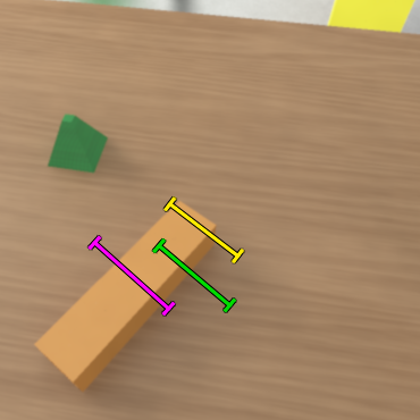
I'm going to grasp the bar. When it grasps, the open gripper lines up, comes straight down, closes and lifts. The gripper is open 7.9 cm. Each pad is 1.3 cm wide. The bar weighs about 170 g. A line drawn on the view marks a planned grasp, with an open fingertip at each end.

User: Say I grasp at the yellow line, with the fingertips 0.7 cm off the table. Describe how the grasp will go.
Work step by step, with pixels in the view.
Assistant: Open fingertips: [169, 204] and [237, 255]
Way in: clear.
The fingers overlap it by 2.4 cm from their tips.
Width at the pads: 3.8 cm
Once gripped, the pads press on it head-on.
Weight: about 170 g
Center of mass: [134, 288], 7.8 cm horizontally from the middle of where it's gripped
The pads can hold that.
Answer: It's held firmly, and lifts cleanly.
